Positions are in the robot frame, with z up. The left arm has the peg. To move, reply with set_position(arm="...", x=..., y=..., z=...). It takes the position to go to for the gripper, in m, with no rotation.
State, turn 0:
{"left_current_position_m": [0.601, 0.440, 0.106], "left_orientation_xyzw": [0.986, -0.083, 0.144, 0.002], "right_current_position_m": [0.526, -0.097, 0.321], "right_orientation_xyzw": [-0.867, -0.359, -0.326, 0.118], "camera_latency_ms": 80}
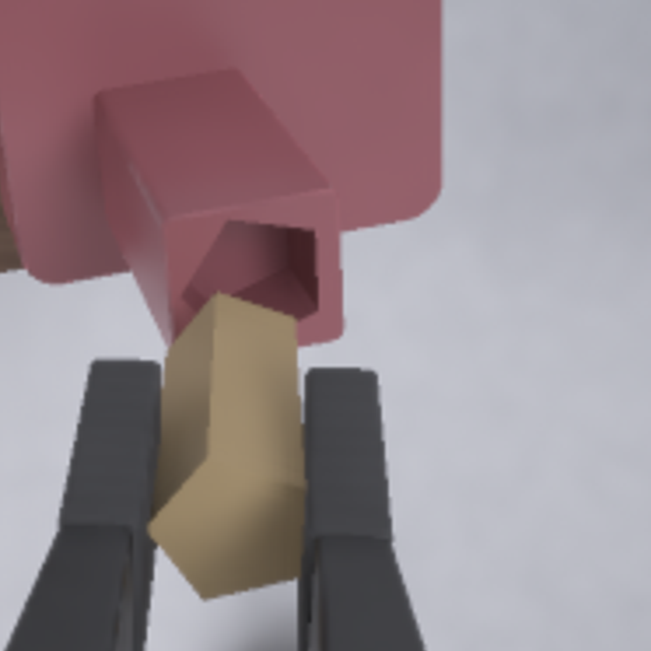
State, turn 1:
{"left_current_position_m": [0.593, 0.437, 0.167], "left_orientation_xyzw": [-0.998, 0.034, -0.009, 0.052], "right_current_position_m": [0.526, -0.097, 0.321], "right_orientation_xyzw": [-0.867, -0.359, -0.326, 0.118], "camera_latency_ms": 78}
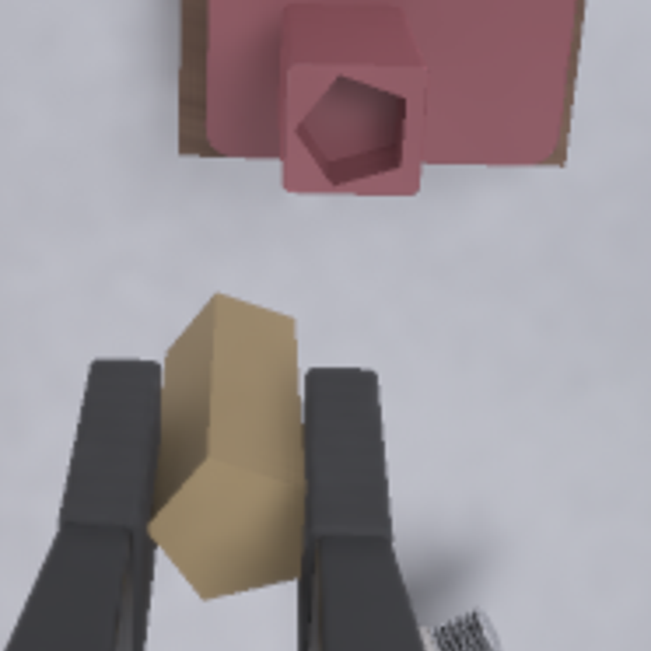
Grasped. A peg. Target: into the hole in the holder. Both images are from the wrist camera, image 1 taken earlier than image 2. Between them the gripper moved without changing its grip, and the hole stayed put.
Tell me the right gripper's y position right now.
-0.097 m
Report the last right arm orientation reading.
[-0.867, -0.359, -0.326, 0.118]
